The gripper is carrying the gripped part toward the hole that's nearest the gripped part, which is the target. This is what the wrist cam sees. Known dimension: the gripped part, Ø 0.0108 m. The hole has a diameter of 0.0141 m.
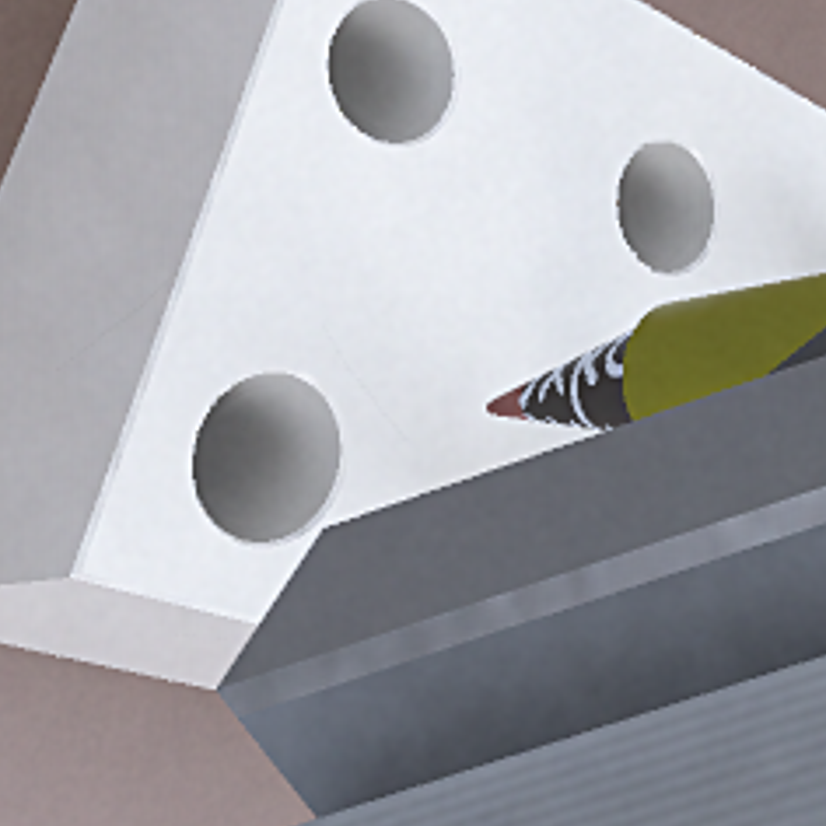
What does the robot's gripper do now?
Shift the gripped part 1 mm toward the bottom of the picture and 6 mm to the far side. Then guide it straight in.
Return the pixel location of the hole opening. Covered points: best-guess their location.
x=272, y=455
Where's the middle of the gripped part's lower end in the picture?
x=492, y=407
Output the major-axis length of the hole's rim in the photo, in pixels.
172
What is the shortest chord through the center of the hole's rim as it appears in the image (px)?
144
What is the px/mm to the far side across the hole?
10.6
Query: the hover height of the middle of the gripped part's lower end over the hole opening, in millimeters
33
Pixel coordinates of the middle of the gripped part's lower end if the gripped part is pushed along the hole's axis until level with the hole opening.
x=211, y=448
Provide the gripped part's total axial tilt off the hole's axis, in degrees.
1
